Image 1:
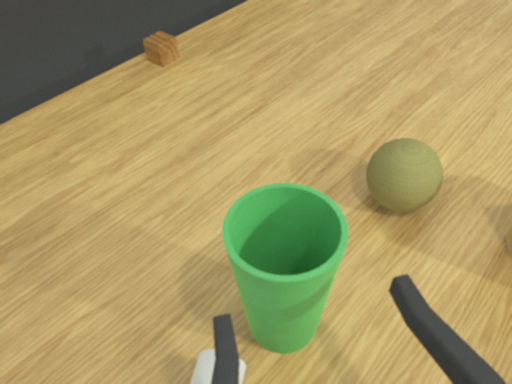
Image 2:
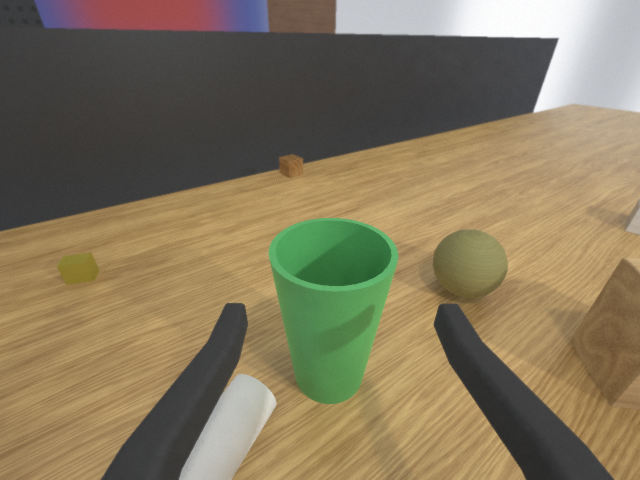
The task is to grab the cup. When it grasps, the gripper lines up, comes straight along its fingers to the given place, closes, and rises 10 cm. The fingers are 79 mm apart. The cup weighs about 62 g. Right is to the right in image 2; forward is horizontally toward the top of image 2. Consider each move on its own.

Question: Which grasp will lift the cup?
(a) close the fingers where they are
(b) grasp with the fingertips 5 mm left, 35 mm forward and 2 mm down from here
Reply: (b)

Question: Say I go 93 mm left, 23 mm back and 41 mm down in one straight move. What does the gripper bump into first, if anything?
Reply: Nothing

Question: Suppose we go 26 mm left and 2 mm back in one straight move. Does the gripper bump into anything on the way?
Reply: No

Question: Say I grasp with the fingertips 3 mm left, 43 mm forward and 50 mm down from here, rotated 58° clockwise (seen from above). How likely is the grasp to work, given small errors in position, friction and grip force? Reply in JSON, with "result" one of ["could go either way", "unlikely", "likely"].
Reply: {"result": "likely"}

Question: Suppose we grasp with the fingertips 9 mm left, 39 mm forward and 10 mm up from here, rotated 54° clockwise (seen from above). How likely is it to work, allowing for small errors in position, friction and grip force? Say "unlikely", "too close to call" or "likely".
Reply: too close to call
